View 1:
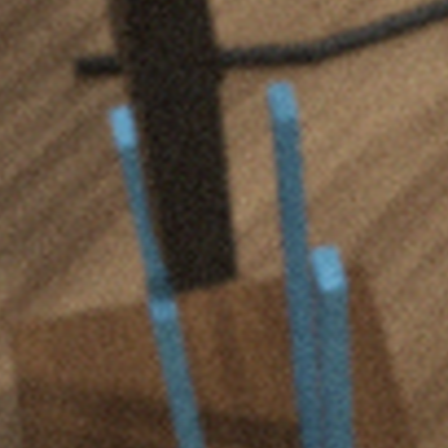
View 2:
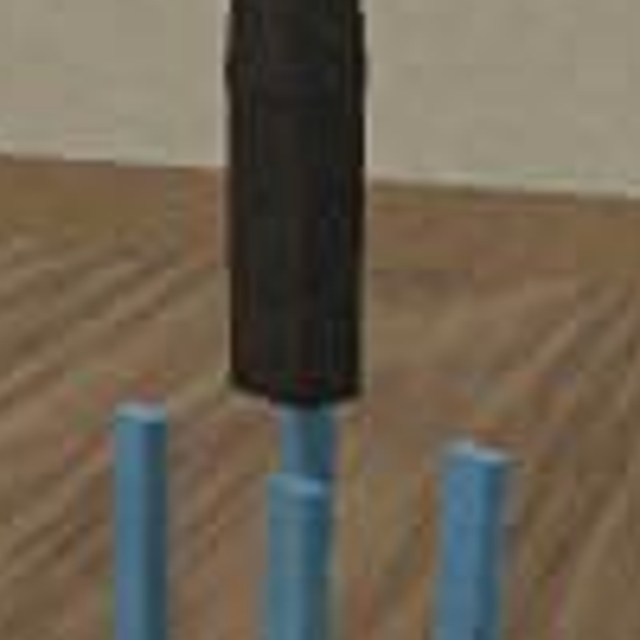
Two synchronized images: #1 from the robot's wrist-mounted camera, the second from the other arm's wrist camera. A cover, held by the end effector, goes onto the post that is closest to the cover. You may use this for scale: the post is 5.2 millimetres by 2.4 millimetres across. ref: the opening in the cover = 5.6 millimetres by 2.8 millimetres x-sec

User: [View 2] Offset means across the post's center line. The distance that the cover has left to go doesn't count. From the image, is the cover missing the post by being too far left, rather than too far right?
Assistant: Yes

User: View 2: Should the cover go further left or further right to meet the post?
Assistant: right

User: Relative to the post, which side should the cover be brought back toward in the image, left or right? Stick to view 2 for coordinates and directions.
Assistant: Right

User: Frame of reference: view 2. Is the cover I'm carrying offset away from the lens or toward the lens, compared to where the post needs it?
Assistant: It's offset toward the lens.

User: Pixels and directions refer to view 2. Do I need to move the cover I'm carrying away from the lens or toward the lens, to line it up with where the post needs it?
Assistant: I need to move it away from the lens.
